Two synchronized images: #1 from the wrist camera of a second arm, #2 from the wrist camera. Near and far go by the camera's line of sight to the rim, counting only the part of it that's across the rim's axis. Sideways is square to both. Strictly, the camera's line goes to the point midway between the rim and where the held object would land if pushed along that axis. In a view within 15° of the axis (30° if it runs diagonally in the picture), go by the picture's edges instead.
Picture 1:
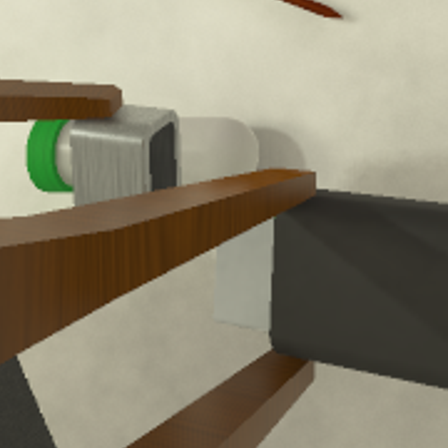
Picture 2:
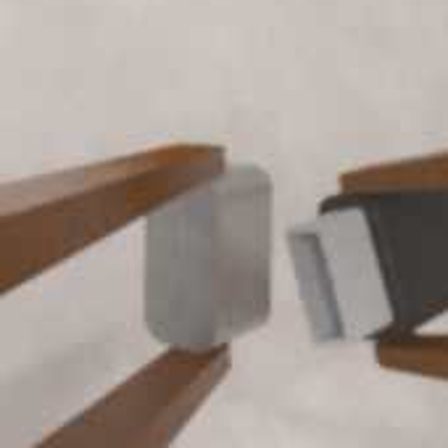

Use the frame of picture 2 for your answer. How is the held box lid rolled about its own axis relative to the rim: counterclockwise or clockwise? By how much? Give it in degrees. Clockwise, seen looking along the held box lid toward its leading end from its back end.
clockwise, 17°

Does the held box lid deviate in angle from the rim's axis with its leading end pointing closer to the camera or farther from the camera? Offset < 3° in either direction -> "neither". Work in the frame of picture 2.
farther

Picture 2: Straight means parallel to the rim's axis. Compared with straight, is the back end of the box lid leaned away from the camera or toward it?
Toward the camera

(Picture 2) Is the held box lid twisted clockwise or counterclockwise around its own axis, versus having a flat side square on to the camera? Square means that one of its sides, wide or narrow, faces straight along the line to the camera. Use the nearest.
clockwise
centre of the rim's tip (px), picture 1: (229, 257)
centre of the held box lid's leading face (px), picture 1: (164, 183)
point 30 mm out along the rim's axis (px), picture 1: (105, 237)
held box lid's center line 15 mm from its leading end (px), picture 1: (98, 173)
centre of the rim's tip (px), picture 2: (315, 286)
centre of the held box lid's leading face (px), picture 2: (236, 242)
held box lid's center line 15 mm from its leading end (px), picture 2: (183, 258)
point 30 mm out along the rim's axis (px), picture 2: (199, 338)
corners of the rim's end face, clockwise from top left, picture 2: (282, 228), (318, 223), (351, 347), (312, 348)
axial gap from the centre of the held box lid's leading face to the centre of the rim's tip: 16.5 mm
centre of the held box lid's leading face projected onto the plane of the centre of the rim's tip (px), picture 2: (296, 219)
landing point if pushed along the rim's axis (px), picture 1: (234, 191)

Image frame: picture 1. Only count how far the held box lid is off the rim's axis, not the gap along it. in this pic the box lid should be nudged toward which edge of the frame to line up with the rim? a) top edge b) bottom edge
b

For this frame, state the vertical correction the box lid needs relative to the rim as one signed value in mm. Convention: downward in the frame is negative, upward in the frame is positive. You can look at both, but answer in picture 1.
-12.1 mm

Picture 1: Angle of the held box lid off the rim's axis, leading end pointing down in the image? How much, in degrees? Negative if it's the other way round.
1
